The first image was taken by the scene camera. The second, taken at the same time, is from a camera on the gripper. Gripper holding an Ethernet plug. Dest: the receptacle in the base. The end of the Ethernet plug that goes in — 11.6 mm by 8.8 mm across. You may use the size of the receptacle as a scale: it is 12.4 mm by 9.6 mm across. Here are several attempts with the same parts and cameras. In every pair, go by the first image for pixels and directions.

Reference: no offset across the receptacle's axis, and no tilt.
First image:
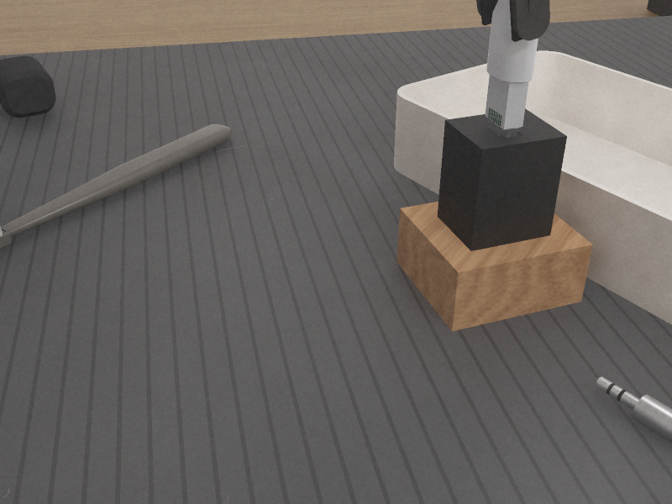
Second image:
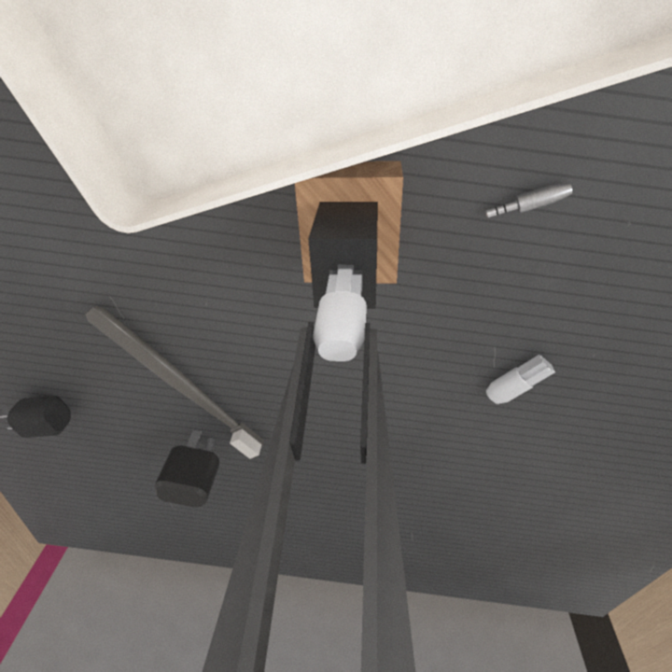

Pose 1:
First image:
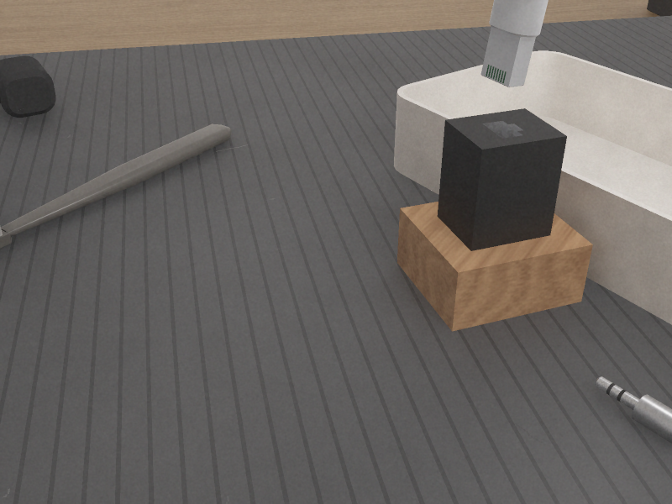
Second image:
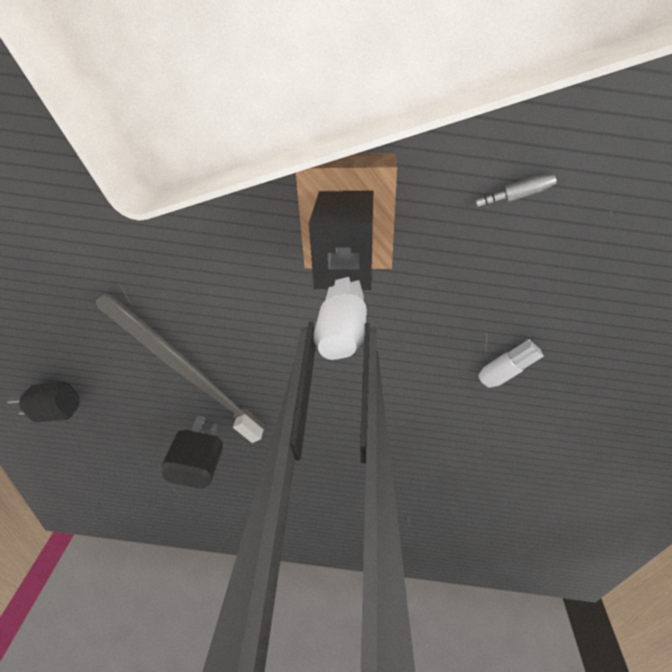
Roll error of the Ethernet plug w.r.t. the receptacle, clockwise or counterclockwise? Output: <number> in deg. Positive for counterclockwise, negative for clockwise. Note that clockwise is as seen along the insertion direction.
15

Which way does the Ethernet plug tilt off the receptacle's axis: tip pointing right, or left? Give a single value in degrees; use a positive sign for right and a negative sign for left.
-6

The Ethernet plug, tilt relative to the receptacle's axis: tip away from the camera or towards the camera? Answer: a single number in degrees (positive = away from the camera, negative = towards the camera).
-4
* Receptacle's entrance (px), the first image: [502, 129]
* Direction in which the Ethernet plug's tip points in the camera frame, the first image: [-0.13, 0.87, 0.48]

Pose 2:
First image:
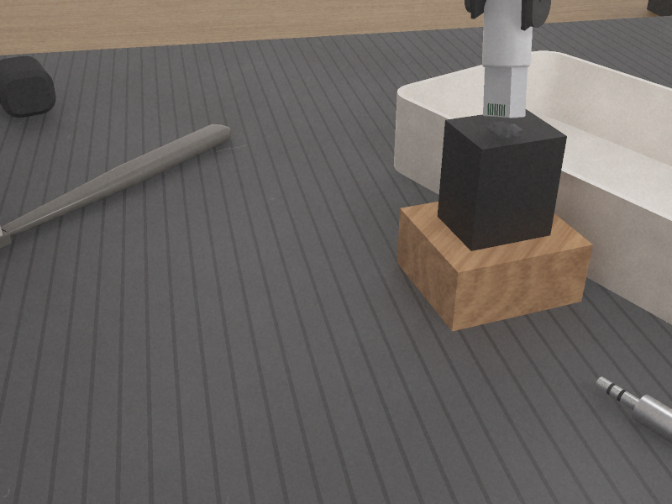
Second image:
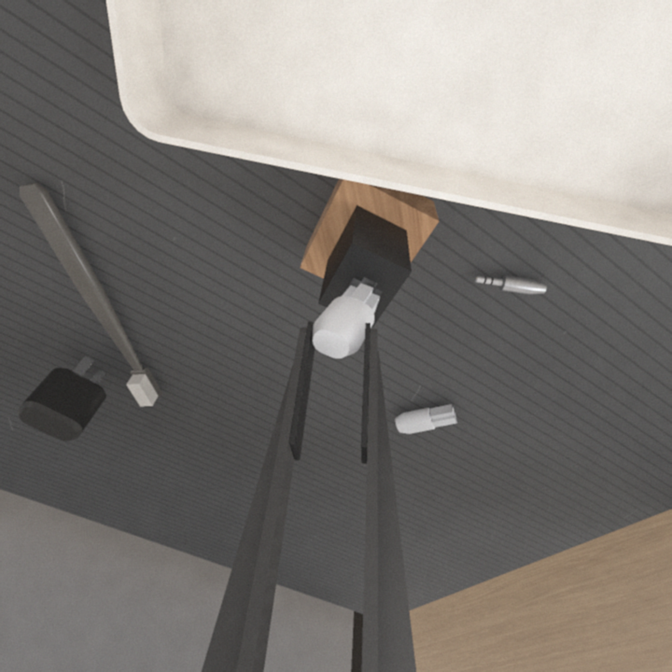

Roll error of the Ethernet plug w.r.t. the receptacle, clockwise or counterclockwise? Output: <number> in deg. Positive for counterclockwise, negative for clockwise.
13

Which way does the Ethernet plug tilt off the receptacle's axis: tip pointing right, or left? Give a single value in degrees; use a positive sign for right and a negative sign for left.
4

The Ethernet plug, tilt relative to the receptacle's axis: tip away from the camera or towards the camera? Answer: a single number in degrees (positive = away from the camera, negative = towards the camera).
-17
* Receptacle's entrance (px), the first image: [502, 129]
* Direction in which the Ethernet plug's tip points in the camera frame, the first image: [0.01, 0.97, 0.24]

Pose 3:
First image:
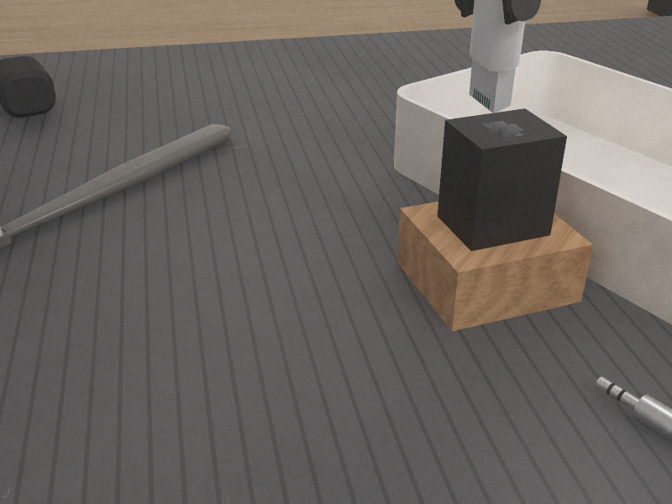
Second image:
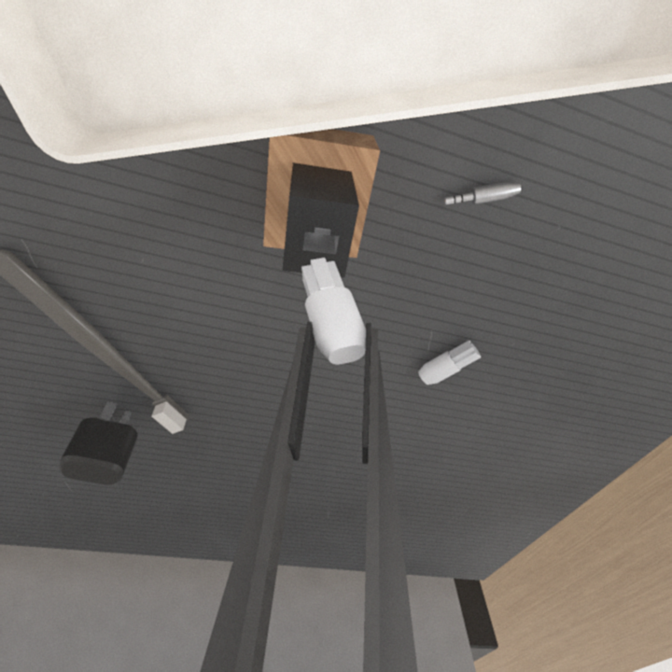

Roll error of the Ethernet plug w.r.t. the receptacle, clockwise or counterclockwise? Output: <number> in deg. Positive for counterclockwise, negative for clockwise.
11

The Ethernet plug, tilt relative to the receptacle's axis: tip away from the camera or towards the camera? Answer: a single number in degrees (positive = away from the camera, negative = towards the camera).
16
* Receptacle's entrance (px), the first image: [502, 129]
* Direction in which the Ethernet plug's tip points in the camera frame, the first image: [0.05, 0.68, 0.73]

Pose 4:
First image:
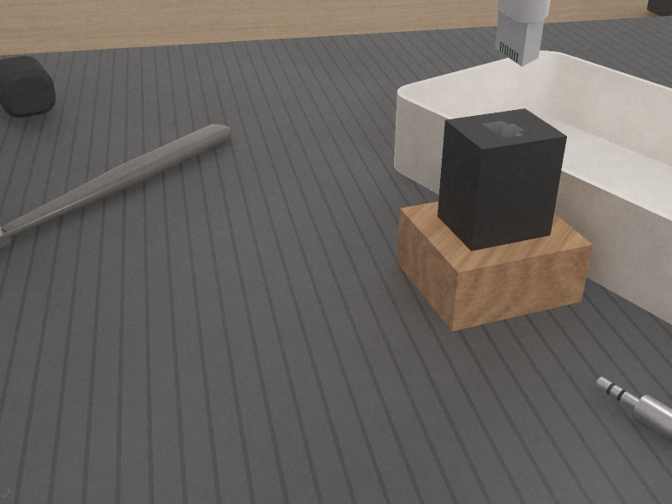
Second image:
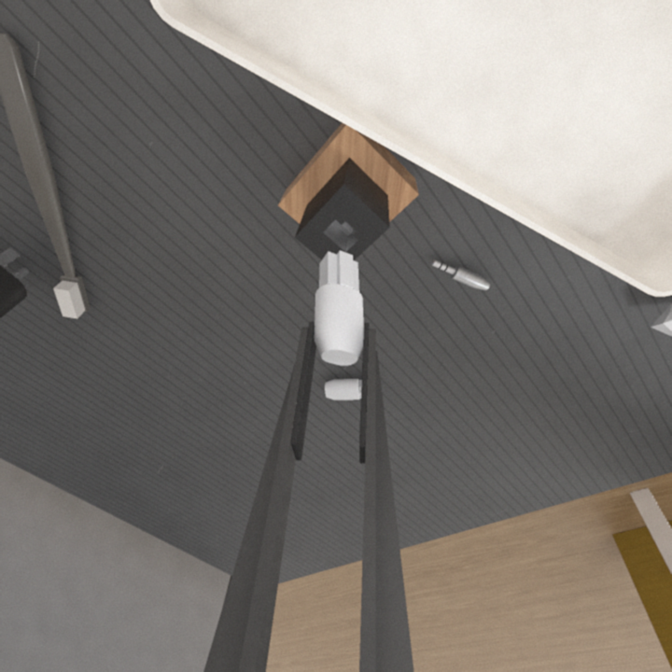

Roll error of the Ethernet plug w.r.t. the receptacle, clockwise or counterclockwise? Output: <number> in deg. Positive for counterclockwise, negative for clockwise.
14

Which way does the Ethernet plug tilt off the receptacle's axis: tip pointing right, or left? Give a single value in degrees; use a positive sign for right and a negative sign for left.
0

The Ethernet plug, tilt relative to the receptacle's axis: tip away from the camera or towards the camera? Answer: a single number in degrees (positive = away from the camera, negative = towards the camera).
19
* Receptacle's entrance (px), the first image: [502, 129]
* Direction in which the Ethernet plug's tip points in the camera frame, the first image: [0.07, 0.64, 0.76]

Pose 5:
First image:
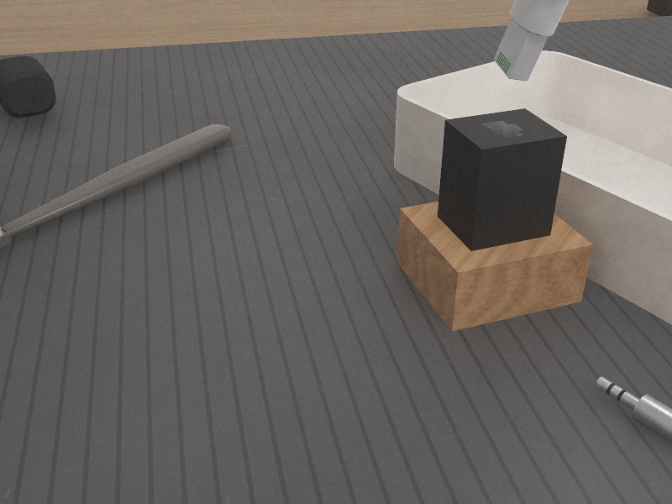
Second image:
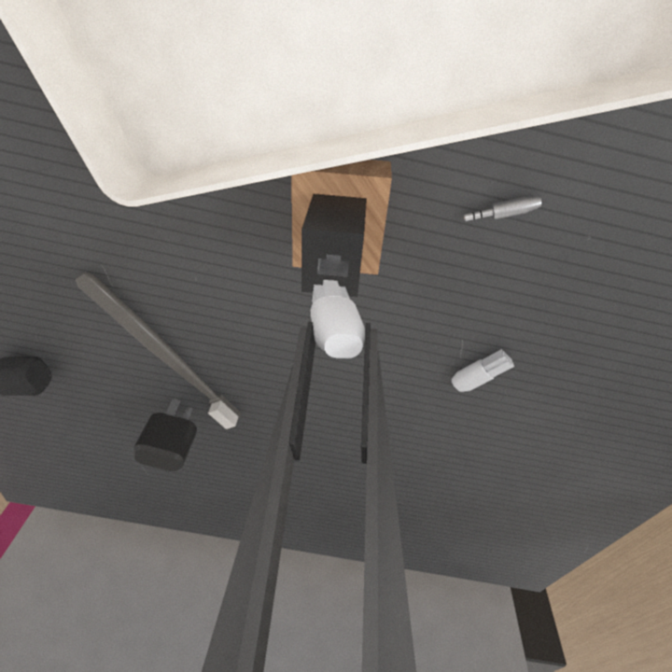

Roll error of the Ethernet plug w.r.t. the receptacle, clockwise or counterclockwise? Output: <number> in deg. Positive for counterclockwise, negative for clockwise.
-5

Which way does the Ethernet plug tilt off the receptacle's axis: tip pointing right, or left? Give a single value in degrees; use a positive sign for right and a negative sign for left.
-16

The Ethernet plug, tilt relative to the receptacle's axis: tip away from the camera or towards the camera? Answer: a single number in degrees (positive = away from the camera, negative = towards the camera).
3
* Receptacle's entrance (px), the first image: [502, 129]
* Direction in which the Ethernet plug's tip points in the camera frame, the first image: [-0.27, 0.75, 0.60]
